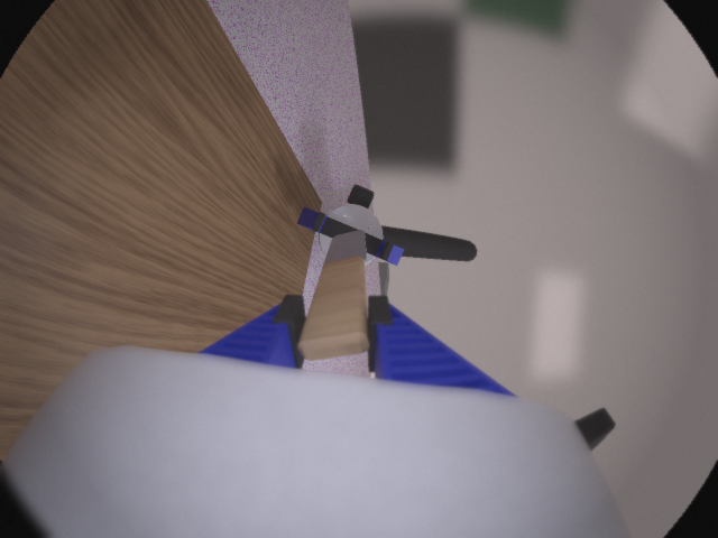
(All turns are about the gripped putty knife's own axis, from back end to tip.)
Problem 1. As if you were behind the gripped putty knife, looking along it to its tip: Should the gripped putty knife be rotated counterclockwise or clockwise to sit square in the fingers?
Clockwise
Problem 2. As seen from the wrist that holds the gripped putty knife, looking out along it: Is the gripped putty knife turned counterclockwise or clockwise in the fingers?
Counterclockwise
